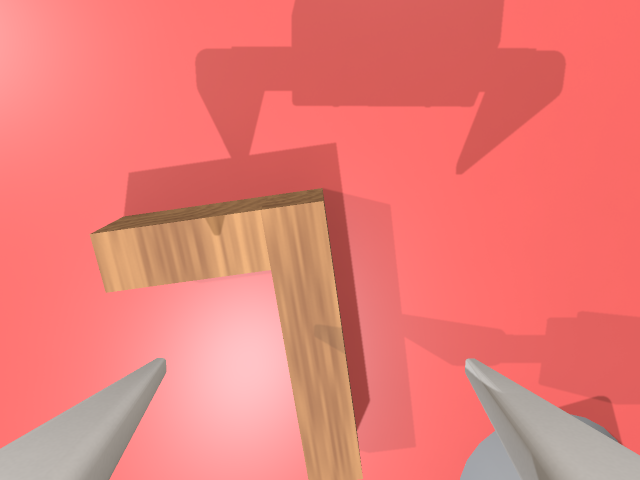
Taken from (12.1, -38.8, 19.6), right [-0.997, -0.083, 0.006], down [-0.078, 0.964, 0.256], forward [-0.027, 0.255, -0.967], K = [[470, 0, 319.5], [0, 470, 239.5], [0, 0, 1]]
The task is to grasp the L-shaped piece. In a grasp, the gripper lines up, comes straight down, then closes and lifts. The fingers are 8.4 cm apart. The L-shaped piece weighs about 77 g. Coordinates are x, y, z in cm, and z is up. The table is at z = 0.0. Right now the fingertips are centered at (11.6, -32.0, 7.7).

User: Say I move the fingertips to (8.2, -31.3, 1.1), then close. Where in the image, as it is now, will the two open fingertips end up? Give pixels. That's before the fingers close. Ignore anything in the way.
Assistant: (296, 306) and (494, 306)

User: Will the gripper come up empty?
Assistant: Yes

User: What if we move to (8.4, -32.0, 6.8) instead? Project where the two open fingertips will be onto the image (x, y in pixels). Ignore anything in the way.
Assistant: (281, 357) and (559, 357)

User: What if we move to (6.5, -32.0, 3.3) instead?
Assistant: (340, 314) and (564, 314)

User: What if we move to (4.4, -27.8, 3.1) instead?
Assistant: (381, 412) and (588, 412)

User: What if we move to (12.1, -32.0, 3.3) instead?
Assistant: (188, 302) and (414, 303)

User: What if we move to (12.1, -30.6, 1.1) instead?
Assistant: (203, 314) and (400, 314)
